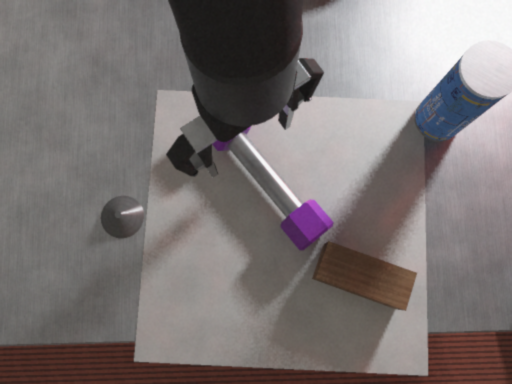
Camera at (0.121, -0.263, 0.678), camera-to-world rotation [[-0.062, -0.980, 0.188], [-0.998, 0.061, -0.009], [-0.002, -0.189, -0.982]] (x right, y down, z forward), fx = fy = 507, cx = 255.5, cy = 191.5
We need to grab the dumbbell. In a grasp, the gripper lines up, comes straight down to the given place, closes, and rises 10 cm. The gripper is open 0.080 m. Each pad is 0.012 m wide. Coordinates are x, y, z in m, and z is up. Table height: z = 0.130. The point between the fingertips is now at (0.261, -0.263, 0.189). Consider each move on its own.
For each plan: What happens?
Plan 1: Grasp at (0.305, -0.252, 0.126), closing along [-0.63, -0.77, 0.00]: A finger hits the table on the way in.
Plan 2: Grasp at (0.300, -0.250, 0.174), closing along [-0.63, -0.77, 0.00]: The fingers miss it, and close on air.
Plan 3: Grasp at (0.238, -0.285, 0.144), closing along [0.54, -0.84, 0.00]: It's held firmly, and lifts cleanly.
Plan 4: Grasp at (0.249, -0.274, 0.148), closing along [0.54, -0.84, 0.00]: It's held firmly, and lifts cleanly.
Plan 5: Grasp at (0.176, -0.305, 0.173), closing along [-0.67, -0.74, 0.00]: The fingers miss it, and close on air.
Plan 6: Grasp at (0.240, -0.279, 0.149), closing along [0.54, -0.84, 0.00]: It's held firmly, and lifts cleanly.
